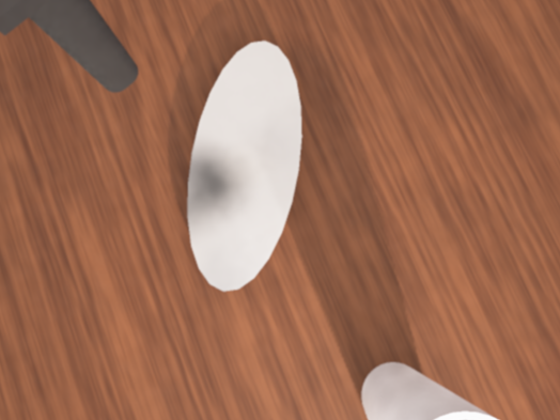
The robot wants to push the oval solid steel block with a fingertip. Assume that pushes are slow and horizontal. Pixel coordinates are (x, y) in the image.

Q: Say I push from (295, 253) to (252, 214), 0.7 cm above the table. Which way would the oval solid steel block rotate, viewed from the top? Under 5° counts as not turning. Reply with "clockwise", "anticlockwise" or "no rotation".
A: clockwise
